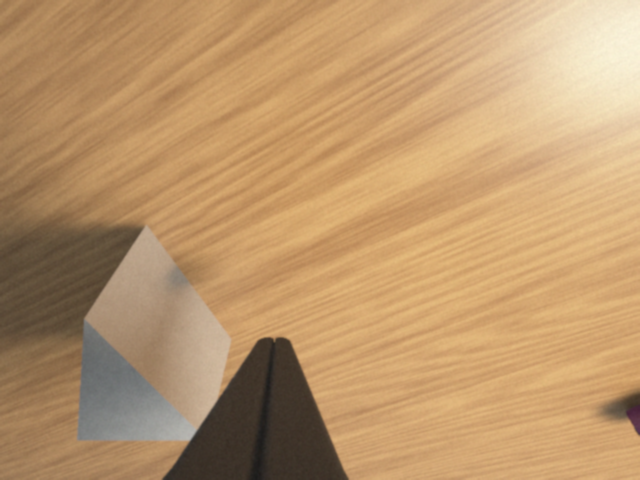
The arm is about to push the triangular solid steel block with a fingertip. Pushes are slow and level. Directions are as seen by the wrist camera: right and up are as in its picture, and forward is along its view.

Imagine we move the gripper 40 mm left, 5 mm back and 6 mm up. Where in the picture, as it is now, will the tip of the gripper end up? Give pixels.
[107, 321]

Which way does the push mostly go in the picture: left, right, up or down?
left

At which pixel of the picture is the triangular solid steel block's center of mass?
[151, 350]

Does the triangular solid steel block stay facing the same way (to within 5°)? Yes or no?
No
